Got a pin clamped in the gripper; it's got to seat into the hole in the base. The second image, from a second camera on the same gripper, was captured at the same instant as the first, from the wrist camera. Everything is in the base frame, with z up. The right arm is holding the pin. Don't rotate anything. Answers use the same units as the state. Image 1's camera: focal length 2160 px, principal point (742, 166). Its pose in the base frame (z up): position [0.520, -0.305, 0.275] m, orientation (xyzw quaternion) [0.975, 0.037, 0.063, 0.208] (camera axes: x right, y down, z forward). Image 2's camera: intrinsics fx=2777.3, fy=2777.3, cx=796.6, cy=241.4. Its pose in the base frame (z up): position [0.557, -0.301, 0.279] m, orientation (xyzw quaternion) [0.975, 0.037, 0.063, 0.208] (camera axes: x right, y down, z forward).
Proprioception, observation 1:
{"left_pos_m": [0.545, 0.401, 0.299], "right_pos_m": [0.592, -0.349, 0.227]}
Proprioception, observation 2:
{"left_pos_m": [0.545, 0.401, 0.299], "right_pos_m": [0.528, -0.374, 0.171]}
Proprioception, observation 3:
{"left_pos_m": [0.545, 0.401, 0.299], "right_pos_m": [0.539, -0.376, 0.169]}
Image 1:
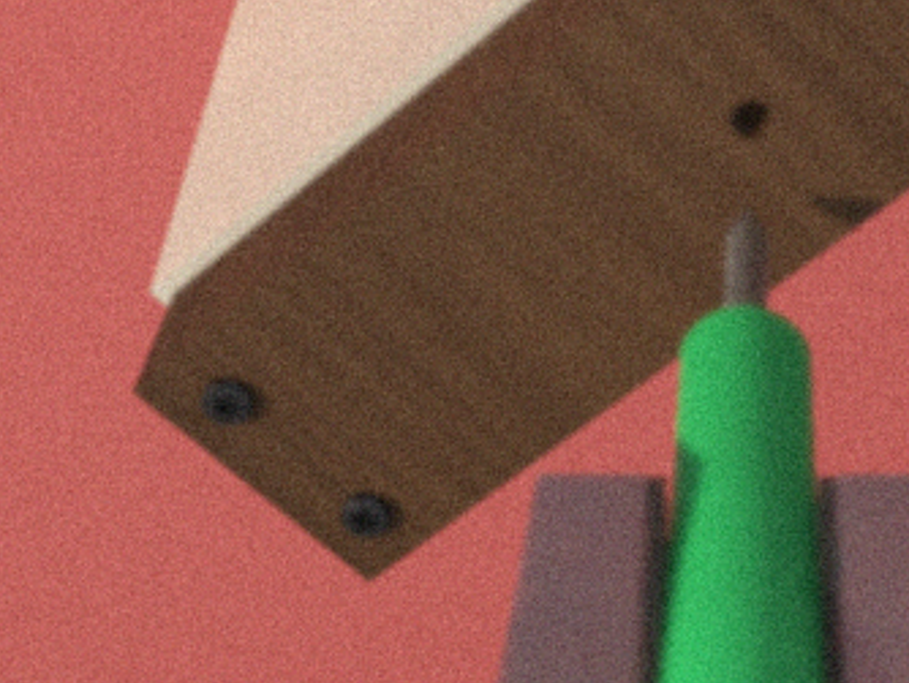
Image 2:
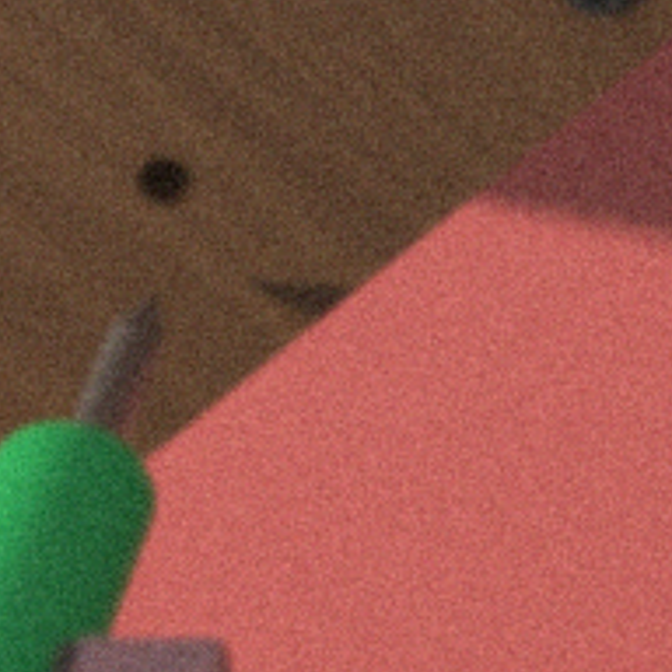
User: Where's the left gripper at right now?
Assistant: [0.545, 0.401, 0.299]
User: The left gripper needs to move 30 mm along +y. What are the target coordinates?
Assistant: [0.545, 0.431, 0.299]
